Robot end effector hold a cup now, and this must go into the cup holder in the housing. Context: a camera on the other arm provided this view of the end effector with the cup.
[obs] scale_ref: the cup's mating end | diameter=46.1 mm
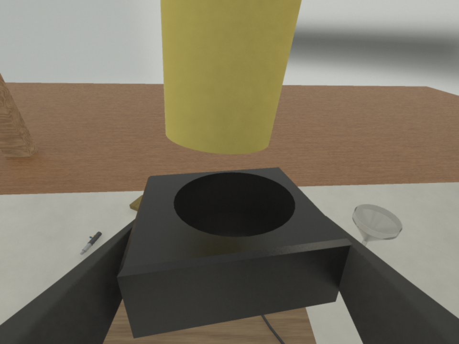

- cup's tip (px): x=218, y=135
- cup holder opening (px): x=234, y=197
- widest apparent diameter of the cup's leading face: 104 px
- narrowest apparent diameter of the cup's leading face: 31 px
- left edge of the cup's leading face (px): x=167, y=129
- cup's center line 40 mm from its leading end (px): x=228, y=32
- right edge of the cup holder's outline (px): x=293, y=197
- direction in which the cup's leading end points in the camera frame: [-0.11, 0.89, 0.43]
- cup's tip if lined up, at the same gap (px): x=235, y=137
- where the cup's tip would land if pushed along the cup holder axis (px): x=219, y=193

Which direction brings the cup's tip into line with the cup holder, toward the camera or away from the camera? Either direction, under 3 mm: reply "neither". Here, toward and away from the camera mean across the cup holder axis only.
toward

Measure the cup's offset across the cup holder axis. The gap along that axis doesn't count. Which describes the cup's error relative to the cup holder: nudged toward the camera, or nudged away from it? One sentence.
It's nudged away from the camera.

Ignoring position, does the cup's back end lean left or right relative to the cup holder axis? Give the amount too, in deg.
right, 6 degrees

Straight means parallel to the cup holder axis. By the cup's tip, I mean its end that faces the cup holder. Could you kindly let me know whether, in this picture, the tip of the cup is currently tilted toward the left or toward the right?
The tip is tilted toward the left.

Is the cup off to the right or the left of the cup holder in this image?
The left

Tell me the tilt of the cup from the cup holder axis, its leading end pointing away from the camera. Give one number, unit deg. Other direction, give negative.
1

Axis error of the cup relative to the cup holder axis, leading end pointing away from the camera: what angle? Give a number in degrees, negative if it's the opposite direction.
1
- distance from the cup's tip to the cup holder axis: 8.5 mm
